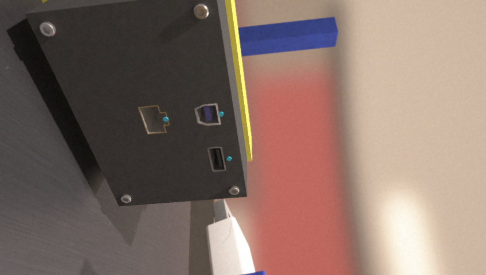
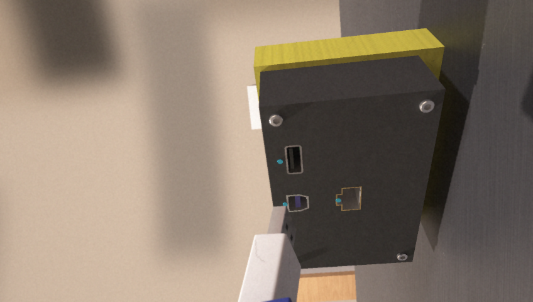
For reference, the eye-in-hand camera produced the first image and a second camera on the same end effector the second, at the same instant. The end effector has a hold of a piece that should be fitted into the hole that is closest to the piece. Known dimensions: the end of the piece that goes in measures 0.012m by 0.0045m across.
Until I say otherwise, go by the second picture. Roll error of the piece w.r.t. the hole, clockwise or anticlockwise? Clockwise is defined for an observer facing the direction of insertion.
anticlockwise
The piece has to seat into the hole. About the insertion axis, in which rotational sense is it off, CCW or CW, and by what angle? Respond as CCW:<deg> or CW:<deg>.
CCW:11
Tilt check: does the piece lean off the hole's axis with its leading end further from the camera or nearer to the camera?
nearer
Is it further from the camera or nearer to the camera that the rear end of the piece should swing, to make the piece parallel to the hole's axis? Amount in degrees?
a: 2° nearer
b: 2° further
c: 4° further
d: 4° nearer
d
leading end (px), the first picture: (223, 211)
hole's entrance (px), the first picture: (216, 159)
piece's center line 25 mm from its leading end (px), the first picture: (234, 270)
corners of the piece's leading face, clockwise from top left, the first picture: (211, 202), (223, 198), (234, 220), (223, 224)
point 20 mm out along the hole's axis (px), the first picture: (213, 193)
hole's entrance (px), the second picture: (294, 160)
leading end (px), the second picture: (285, 218)
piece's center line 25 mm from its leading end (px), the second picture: (271, 291)
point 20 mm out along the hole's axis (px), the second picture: (297, 196)
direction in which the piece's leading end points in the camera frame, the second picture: [0.19, -0.66, 0.73]
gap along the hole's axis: 29.3 mm
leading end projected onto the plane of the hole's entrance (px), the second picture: (282, 160)
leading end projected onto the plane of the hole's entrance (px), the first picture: (227, 158)
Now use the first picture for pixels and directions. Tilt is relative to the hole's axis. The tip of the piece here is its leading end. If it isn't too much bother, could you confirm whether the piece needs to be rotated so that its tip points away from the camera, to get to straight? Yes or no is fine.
No
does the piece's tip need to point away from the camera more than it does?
no
